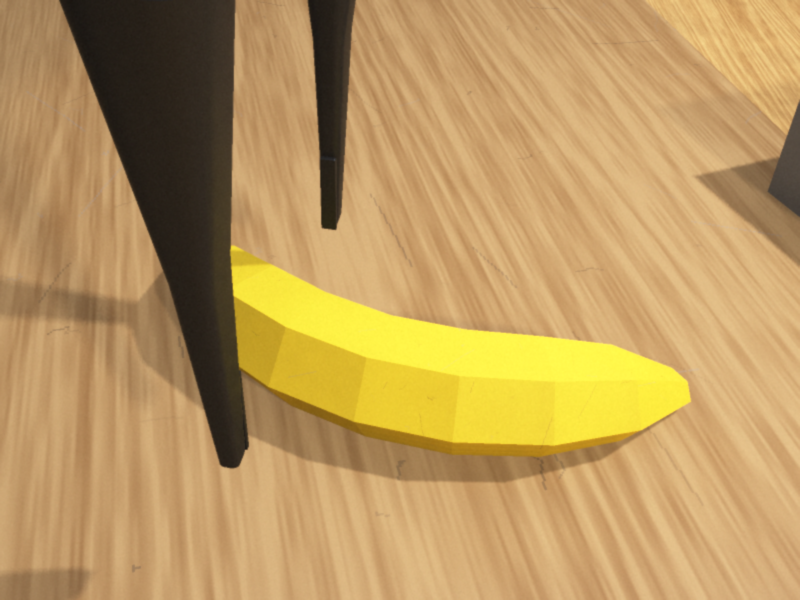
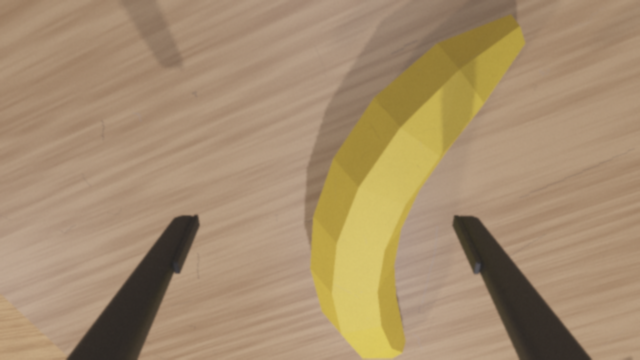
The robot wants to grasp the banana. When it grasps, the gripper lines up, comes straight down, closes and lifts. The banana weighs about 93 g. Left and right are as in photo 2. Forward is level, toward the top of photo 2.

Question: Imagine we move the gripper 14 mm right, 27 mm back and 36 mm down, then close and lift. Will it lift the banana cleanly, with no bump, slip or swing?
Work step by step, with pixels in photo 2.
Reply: Open fingertips: [263, 224] and [454, 224]
Their height above the table: 6 mm
Way in: clear.
The fingers overlap it by 24 mm from their tips.
Width at the pads: 34 mm
Once gripped, the pads press on it head-on.
Weight: about 93 g
Center of mass: [379, 224], 10 mm horizontally from the middle of where it's gripped
The pads can hold that.
Answer: Yes.
